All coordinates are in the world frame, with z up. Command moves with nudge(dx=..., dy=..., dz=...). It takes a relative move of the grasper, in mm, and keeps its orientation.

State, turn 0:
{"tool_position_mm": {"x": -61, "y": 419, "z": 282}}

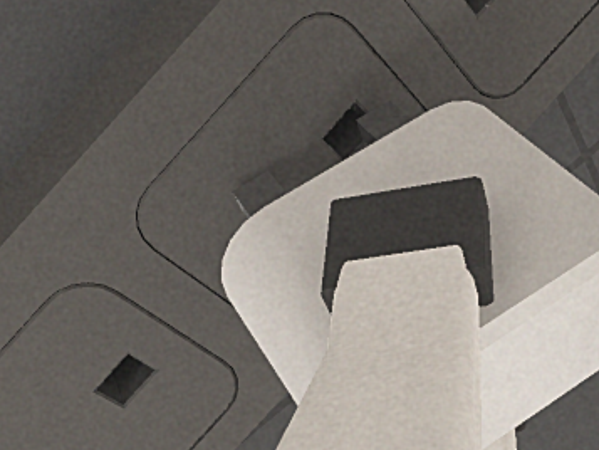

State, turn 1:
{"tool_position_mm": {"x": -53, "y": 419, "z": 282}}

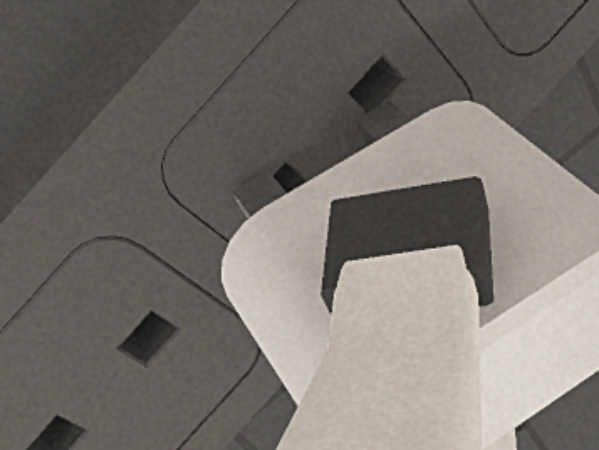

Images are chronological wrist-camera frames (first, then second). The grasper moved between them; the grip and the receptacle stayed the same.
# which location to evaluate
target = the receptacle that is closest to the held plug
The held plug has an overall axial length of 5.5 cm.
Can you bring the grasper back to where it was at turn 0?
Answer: nudge(dx=-8, dy=0, dz=0)

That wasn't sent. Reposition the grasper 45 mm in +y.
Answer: nudge(dx=0, dy=45, dz=0)
